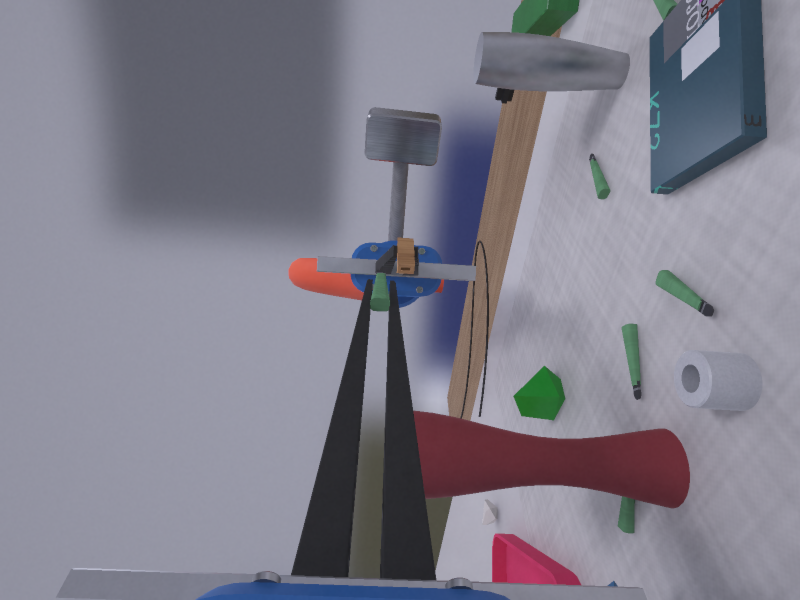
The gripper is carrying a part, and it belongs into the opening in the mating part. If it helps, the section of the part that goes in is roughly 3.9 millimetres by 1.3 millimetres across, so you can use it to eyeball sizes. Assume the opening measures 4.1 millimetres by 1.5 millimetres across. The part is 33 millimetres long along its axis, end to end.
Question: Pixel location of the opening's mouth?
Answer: (405, 269)

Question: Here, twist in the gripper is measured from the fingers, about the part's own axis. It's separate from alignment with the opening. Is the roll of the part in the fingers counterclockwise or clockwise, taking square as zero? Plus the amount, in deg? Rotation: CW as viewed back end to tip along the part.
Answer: Can't tell exactly from this view: somewhere between 9° clockwise and 23° counterclockwise. A closer look or another angle would help.

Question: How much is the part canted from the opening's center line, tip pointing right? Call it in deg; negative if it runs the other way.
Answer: -1

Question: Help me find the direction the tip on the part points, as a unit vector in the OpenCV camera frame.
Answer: [-0.02, -0.43, 0.90]

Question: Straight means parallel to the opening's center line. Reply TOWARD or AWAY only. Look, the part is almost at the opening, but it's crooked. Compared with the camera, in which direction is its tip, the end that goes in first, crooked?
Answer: AWAY

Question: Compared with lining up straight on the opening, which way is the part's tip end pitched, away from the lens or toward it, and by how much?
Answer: Away from the lens, 10°

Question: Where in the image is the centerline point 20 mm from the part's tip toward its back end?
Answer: (380, 290)

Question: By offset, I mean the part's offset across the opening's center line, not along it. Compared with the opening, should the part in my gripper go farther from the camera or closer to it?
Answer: It should go farther from the camera.

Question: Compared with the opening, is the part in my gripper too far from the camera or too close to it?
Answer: It's too close to the camera.

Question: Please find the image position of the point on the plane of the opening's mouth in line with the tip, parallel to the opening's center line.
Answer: (381, 258)

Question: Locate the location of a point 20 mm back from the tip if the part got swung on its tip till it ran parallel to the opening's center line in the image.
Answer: (379, 297)

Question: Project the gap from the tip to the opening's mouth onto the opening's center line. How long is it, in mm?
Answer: 9.9 mm

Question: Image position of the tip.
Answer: (381, 270)

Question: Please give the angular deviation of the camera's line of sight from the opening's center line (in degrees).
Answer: 31

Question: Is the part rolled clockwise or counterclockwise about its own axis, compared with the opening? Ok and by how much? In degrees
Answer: Hard to tell from this view: somewhere between 22° clockwise and 10° counterclockwise. I'd look again from closer, or from another side.

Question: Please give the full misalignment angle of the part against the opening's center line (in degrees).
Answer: 10
